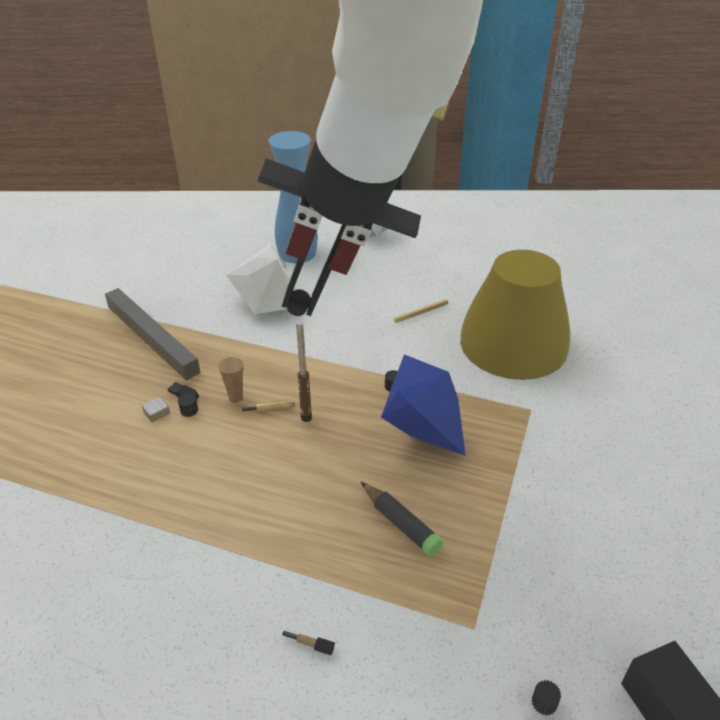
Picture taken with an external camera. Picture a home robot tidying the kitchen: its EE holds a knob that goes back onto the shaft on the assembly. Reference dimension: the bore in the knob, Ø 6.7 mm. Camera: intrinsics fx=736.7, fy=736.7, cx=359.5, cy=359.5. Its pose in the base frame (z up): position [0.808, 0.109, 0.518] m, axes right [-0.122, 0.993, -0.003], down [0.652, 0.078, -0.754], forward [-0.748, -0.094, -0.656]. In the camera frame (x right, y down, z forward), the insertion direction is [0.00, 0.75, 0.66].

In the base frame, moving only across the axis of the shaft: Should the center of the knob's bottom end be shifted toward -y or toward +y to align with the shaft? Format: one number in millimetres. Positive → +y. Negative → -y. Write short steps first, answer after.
Move to the right ≈ 1.7 mm, along [-0.23, 0.97, 0.00]
Move away from the viewer ≈ 4.2 mm, along [-0.97, -0.23, 0.00]
y: 1.7 × 0.97 + 4.2 × -0.23 = 0.7 mm
Answer: +0.7

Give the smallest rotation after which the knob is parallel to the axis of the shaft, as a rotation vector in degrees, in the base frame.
[20, -15, 0]

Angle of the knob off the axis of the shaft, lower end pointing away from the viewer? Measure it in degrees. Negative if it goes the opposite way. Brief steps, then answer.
Lower end at (296, 307)
10 mm back along its center line: (299, 301)
If it were straight, that would be at (295, 298)
The difference has a component of 2.3 px toward the viewer
At about 0.72 px/mm, that's 2.3 / 0.72 = 3.2 mm
Its back end leans asin(3.2 / 10) = 19° that way, so its lower end points away from the viewer
Answer: +19

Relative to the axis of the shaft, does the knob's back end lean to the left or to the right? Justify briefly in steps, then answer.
Lower end at (296, 307)
10 mm back along its center line: (299, 301)
If it were straight, that would be at (295, 298)
The difference has a component of 3.3 px to the right
At about 1.22 px/mm, that's 3.3 / 1.22 = 2.7 mm
Its back end leans asin(2.7 / 10) = 16° that way, so its lower end points to the left
Answer: right

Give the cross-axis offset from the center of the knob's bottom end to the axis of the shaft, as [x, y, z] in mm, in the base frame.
[-4.4, 0.8, 0.0]

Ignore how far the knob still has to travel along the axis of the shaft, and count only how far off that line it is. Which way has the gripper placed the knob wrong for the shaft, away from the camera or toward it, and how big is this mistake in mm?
Toward the camera, 4.2 mm.

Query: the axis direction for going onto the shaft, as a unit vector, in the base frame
[0.00, 0.00, -1.00]

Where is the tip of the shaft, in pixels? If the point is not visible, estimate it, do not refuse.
(299, 322)

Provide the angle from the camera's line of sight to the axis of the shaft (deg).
52

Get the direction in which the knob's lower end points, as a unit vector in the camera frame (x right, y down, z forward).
[-0.30, 0.50, 0.81]

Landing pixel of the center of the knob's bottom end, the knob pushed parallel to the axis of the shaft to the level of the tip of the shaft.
(297, 325)
